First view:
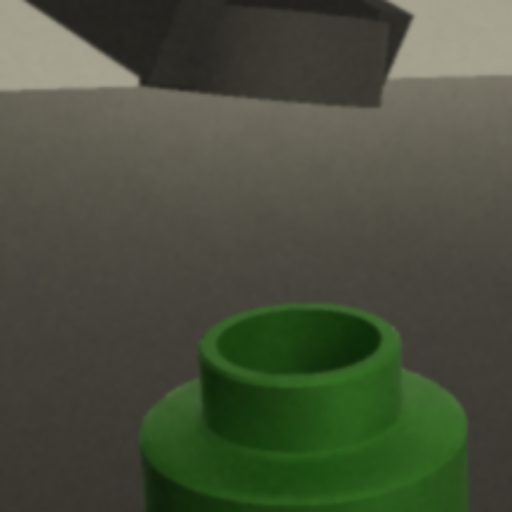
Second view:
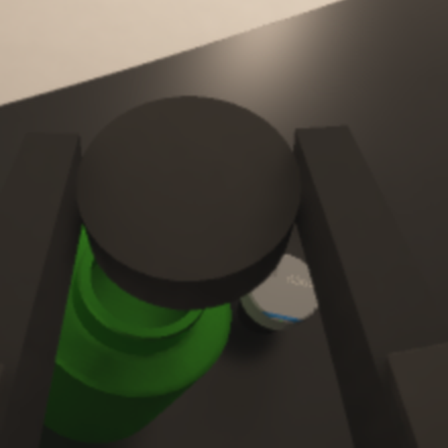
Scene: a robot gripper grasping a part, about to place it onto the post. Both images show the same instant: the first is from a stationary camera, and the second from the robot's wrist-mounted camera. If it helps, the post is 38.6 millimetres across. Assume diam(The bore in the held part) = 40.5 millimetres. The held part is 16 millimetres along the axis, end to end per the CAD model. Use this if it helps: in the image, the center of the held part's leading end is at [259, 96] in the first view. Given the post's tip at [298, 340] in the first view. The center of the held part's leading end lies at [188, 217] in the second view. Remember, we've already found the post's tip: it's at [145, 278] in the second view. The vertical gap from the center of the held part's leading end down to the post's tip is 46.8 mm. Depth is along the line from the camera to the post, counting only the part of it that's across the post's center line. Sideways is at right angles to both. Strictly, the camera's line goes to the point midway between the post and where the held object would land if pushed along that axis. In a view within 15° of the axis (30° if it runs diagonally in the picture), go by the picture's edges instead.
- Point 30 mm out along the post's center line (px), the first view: [291, 190]
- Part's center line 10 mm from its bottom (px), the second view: [188, 193]
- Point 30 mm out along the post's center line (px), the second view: [172, 227]
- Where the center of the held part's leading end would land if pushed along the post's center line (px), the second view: [142, 300]
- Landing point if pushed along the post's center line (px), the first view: [271, 331]
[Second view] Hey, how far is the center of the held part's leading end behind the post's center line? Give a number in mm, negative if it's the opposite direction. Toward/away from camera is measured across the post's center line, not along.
-6.9
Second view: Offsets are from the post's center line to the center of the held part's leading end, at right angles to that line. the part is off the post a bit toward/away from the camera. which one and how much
toward, 6.9 mm
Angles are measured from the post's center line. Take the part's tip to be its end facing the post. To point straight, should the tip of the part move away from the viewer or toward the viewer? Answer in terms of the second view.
toward
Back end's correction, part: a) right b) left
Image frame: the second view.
a
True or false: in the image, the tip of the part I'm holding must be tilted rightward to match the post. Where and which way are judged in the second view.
False
